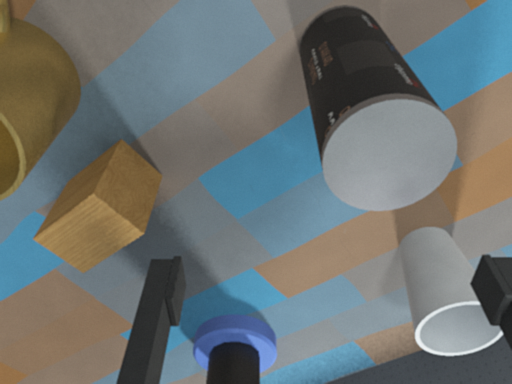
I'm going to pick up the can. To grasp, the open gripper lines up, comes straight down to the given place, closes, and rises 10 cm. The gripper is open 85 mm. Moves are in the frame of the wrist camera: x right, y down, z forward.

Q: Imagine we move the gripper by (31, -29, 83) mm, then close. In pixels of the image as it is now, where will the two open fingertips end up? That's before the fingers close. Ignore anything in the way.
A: (276, 180) and (452, 178)

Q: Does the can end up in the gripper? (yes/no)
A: no

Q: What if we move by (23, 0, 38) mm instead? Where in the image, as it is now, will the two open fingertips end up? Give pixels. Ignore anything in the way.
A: (261, 252) and (485, 250)

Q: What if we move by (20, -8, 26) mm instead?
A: (253, 235) and (495, 234)

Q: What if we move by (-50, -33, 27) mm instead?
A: (57, 163) and (295, 160)

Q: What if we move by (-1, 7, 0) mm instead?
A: (182, 293) and (472, 292)
